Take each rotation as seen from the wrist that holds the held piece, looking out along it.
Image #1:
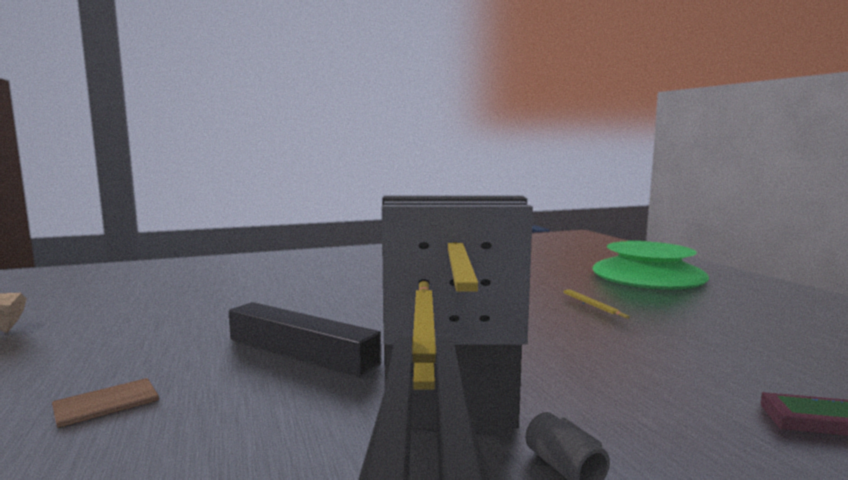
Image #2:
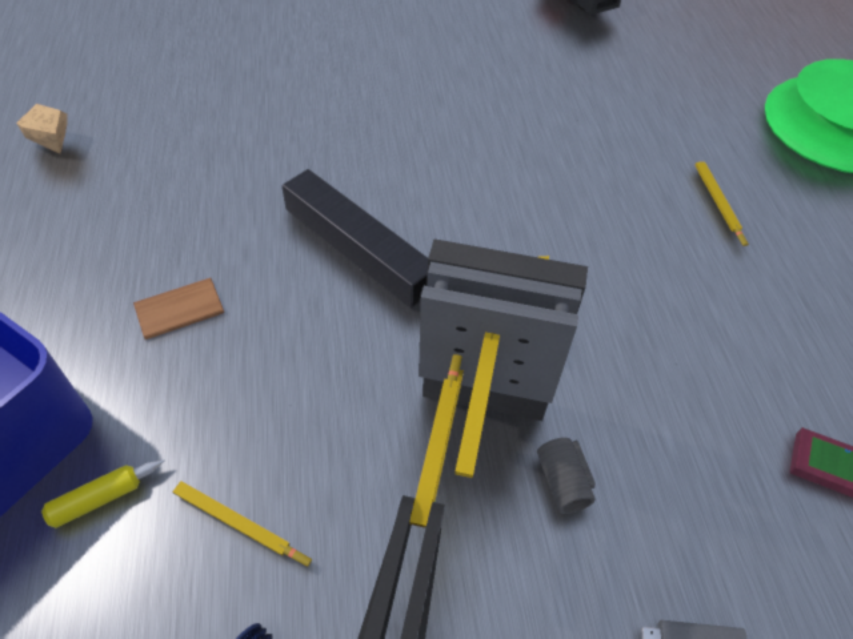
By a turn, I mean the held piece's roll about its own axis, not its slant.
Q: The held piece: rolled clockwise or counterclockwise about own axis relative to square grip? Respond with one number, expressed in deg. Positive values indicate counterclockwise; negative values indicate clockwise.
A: 0
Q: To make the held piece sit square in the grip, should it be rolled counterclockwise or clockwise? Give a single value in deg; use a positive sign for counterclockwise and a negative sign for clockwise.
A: 0
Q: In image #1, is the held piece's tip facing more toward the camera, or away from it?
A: away
